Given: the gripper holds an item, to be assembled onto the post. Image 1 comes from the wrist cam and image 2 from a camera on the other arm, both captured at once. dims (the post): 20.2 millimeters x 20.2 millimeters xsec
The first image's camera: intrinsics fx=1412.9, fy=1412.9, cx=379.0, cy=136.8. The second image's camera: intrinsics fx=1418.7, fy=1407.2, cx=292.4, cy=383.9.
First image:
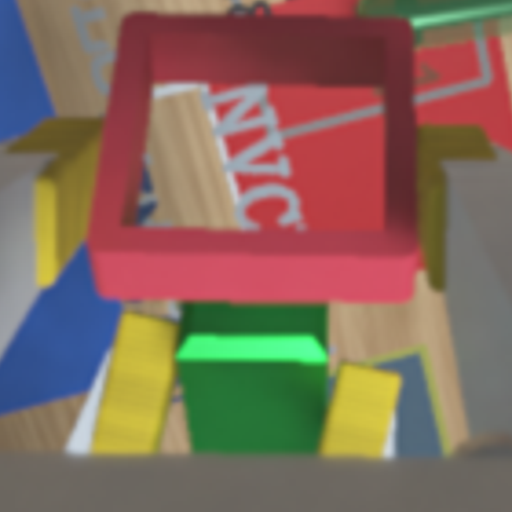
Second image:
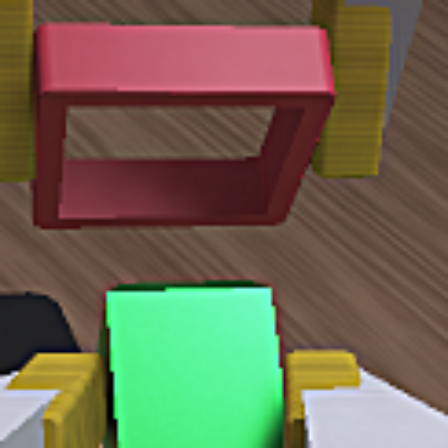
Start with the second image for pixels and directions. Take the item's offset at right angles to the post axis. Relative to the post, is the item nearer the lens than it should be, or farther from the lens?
Farther

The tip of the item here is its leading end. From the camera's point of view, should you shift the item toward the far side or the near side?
The near side

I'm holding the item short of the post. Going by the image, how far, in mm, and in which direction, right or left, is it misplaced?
1.4 mm, right
